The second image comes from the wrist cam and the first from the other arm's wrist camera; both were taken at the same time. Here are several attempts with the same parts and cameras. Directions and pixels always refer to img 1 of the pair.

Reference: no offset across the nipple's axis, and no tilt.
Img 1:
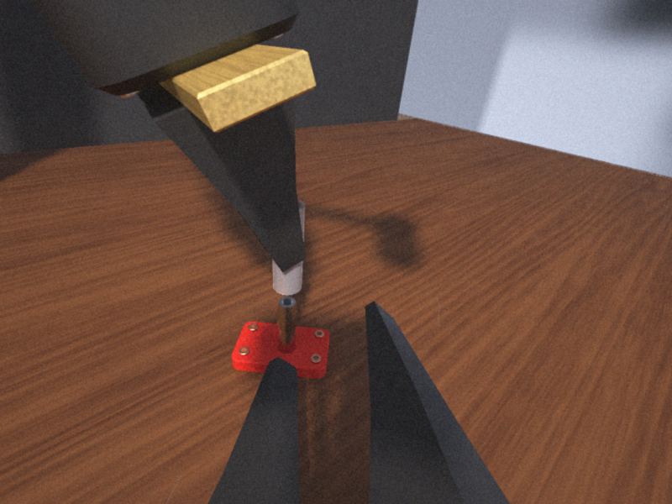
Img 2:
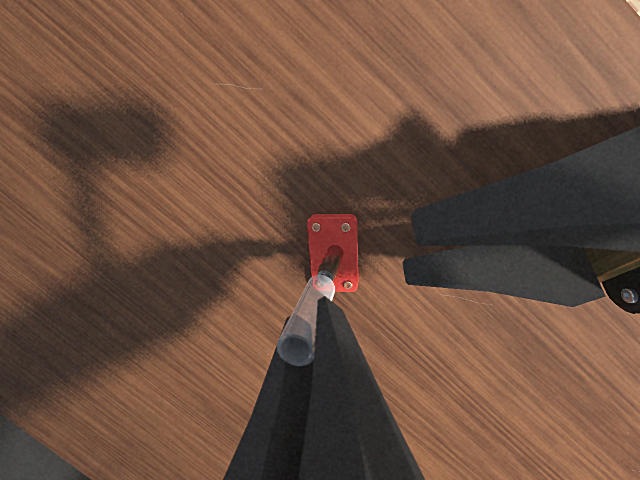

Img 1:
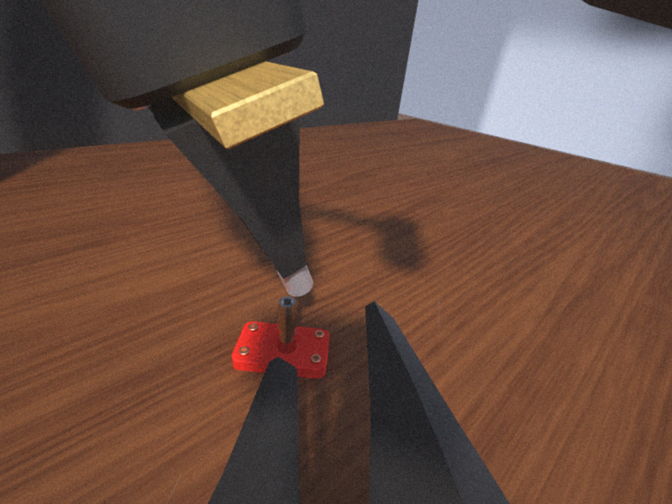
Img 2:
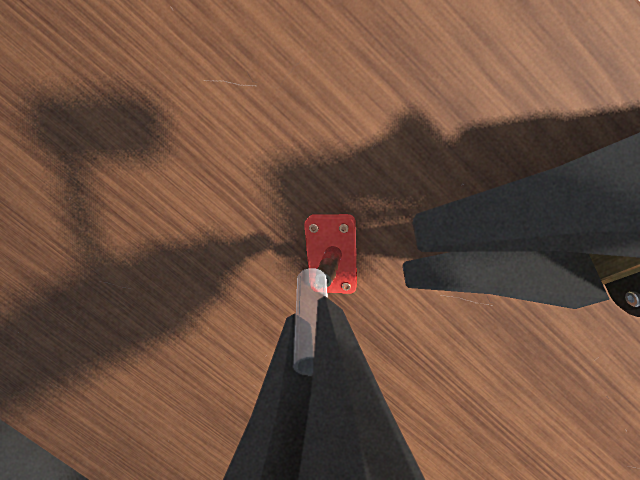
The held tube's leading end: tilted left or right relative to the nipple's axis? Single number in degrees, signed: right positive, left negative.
19
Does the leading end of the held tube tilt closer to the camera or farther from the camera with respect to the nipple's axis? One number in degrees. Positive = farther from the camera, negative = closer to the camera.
9
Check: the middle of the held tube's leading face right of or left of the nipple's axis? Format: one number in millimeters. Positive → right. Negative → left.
5.6
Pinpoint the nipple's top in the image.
(287, 301)
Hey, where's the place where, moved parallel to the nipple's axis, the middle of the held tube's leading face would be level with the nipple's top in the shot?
(299, 298)
